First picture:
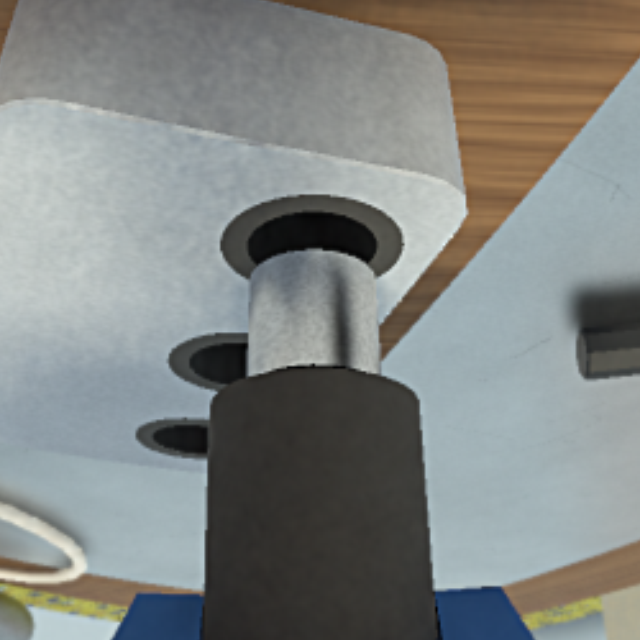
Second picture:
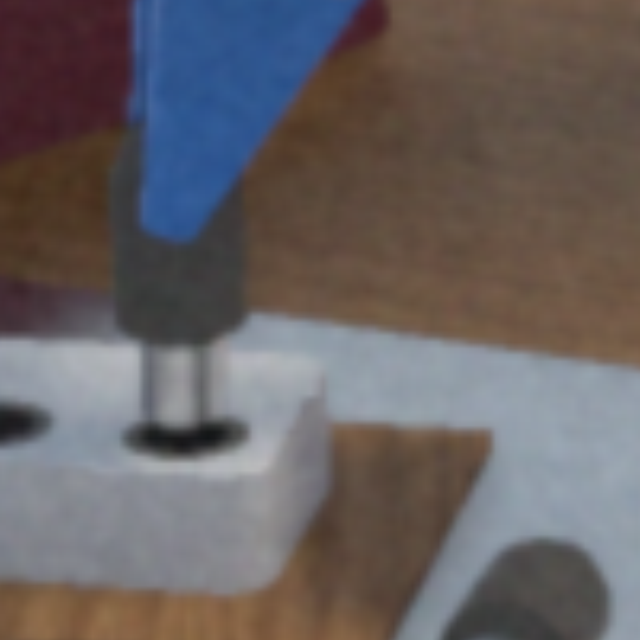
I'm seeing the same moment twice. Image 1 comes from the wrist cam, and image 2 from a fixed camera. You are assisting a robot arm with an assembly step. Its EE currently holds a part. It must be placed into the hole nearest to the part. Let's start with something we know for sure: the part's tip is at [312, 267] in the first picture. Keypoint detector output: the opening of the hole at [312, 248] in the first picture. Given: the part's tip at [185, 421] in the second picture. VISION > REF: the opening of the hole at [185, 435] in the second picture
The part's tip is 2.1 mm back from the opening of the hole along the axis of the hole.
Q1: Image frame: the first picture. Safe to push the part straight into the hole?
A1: Yes. It's lined up and straight, so slide it straight in.
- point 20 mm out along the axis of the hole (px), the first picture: [316, 454]
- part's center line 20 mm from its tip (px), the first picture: [316, 479]
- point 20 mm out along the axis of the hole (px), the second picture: [180, 292]
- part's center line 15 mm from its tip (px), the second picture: [181, 313]
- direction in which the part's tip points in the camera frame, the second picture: [0.08, 0.90, 0.44]
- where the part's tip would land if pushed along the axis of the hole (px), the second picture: [185, 435]
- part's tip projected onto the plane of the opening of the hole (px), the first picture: [312, 247]

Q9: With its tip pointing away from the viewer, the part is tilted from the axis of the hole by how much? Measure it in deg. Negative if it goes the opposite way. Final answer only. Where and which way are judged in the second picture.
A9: 0

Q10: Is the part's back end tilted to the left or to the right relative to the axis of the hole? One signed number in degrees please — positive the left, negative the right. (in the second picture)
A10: 0
